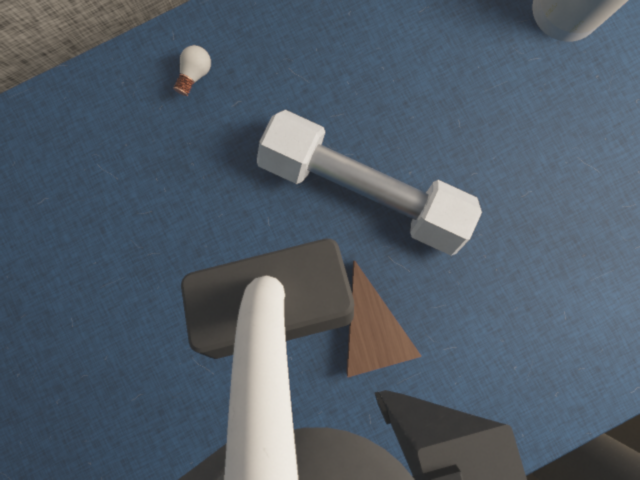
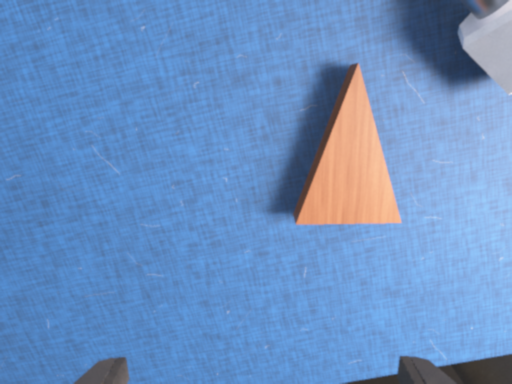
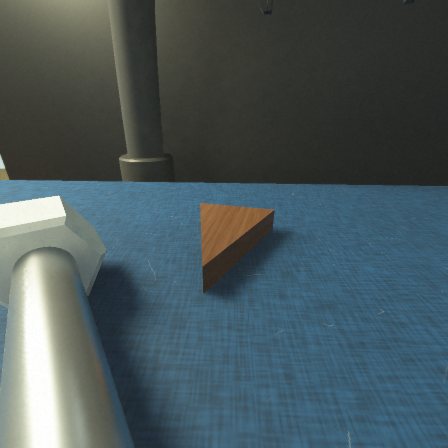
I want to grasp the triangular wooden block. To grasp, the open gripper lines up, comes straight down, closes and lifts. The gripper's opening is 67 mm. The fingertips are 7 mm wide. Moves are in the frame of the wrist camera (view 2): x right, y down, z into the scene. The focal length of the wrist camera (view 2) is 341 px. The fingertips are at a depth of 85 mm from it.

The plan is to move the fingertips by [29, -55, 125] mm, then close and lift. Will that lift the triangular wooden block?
No.

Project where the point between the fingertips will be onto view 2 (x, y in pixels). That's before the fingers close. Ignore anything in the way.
[305, 172]

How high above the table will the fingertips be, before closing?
5 mm

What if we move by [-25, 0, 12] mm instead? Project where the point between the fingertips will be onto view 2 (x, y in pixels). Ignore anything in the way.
[171, 345]

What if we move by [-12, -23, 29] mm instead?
[224, 254]
